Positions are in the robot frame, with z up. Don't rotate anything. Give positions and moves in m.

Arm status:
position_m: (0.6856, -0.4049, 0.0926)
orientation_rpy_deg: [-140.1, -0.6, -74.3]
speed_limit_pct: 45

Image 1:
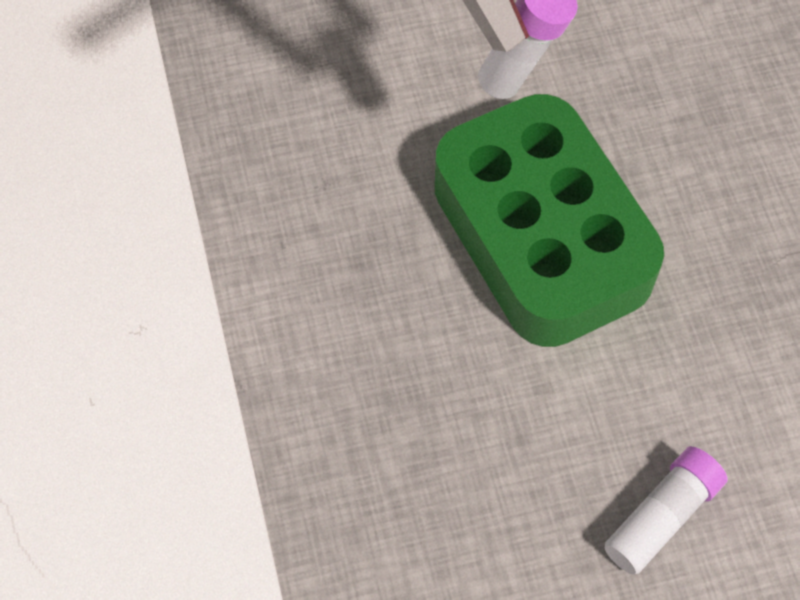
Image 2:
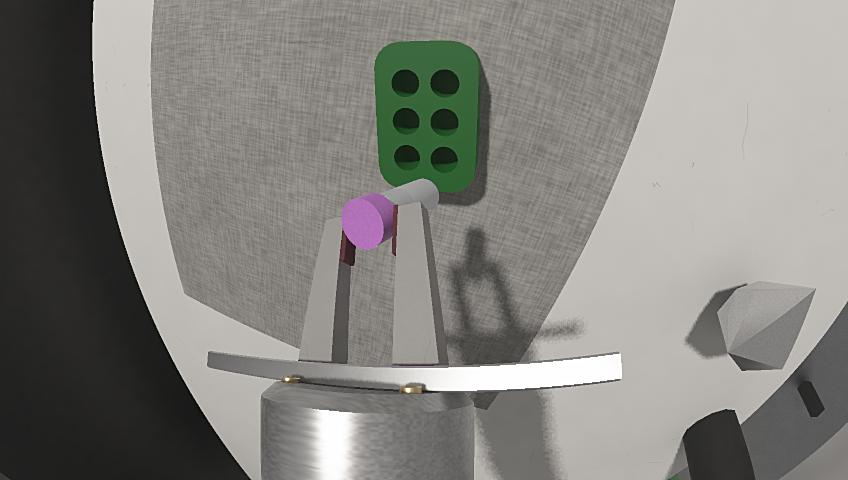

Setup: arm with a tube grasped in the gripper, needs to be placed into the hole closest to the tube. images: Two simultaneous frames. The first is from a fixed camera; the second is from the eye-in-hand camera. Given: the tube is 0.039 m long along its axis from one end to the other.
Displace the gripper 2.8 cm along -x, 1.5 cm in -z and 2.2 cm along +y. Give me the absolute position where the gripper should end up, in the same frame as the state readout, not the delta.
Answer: (0.6576, -0.3829, 0.0776)
